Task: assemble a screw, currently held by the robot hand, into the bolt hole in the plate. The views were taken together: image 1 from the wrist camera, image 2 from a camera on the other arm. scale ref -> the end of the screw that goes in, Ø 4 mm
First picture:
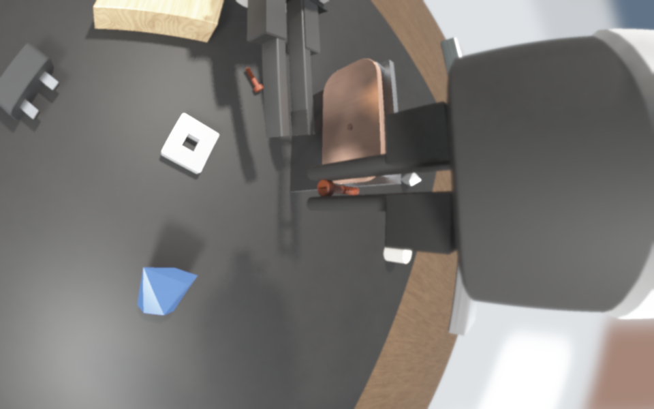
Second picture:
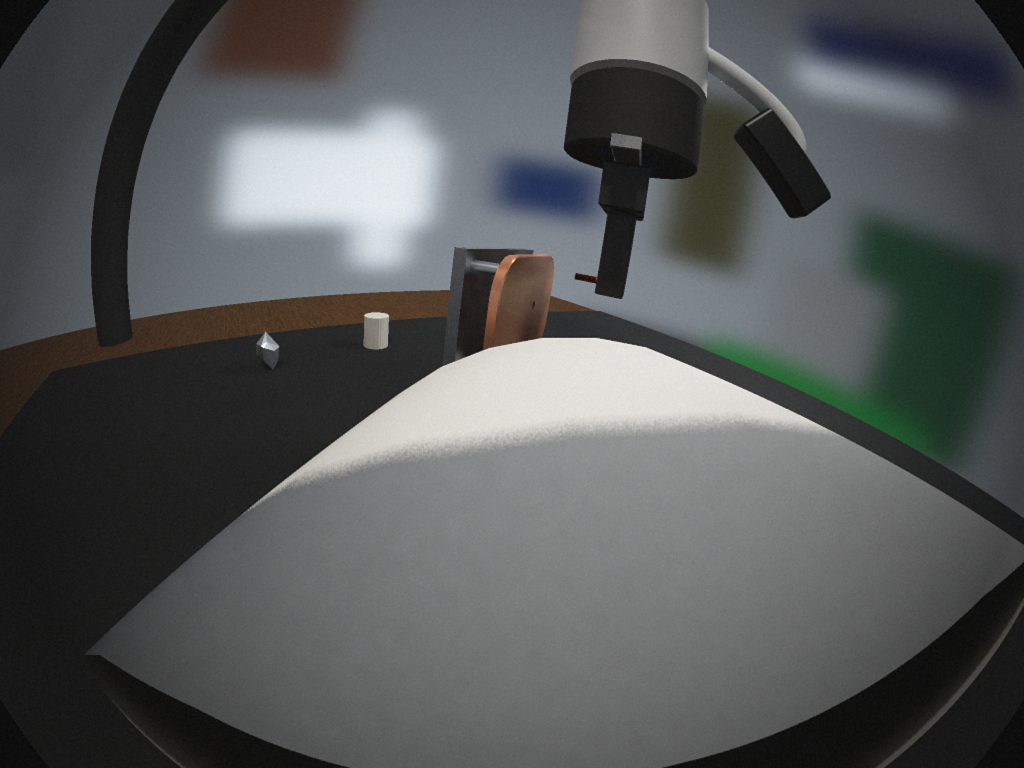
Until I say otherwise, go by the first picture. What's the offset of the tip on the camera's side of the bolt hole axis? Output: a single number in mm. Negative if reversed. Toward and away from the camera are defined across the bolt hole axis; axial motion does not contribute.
+25.0
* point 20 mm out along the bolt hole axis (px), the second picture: x=577, y=315

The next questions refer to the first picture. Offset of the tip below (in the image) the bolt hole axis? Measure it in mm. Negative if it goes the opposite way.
+32.8
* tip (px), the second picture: x=575, y=276
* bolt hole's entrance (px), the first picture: x=349, y=127
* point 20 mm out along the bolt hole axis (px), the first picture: x=324, y=118
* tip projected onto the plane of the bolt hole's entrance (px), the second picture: x=557, y=272
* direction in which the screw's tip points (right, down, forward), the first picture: [0.73, 0.02, 0.68]
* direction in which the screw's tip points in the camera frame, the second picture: [-0.94, -0.23, 0.25]
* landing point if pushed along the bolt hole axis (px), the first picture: x=368, y=192
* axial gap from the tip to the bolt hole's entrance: 9.8 mm
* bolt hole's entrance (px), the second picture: x=533, y=306
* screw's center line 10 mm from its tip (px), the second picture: x=593, y=279
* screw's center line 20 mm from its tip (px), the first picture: x=326, y=188
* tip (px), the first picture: x=355, y=191

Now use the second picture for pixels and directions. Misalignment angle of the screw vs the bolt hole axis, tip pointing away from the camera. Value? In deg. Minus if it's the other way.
0
